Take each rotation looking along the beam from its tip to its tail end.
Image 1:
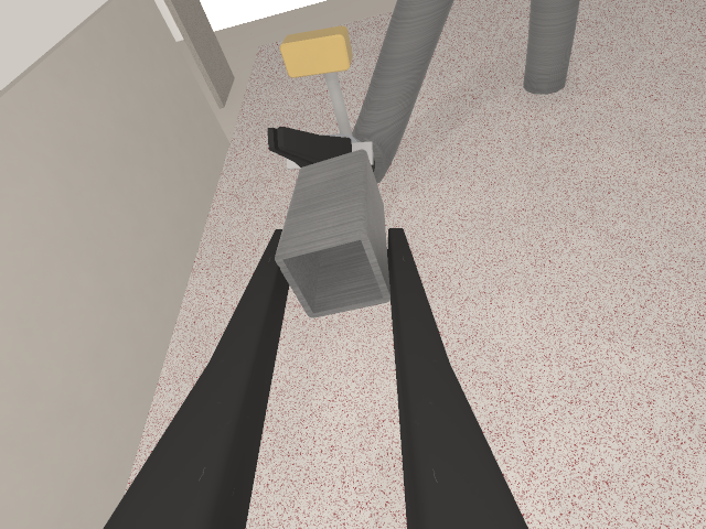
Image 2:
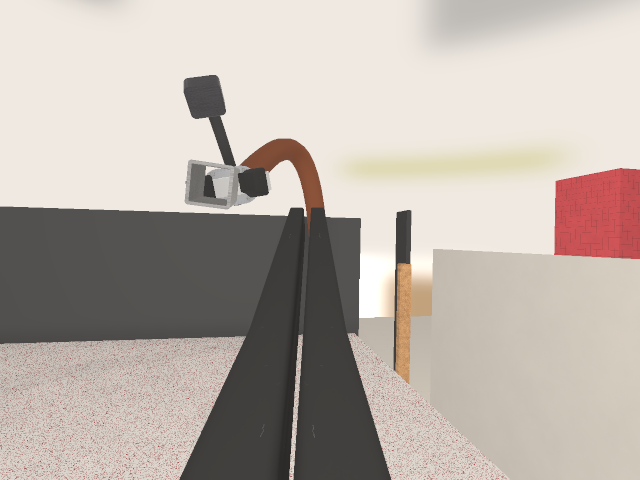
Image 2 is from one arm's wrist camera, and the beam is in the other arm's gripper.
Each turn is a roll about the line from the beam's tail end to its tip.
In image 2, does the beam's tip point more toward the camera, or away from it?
toward

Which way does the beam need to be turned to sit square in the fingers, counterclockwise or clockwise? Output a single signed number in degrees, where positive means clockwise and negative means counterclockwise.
-17

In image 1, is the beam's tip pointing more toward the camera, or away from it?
away
